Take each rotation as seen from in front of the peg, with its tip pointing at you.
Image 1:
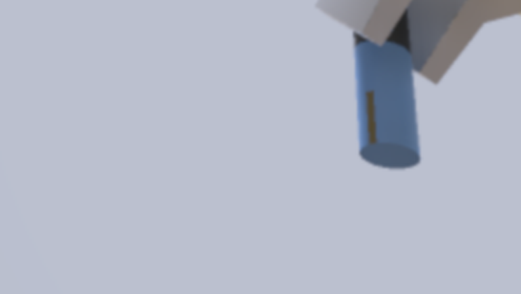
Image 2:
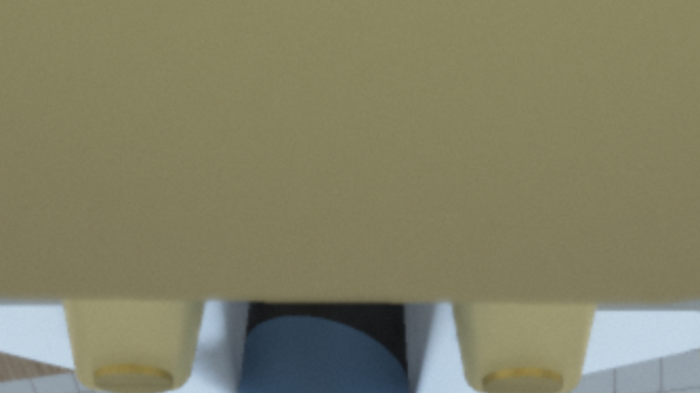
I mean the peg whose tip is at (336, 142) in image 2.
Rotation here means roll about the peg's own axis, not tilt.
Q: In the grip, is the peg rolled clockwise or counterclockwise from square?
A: Counterclockwise

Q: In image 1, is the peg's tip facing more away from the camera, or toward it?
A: Toward

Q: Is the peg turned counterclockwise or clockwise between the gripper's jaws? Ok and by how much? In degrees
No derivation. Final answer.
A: Counterclockwise, 24°
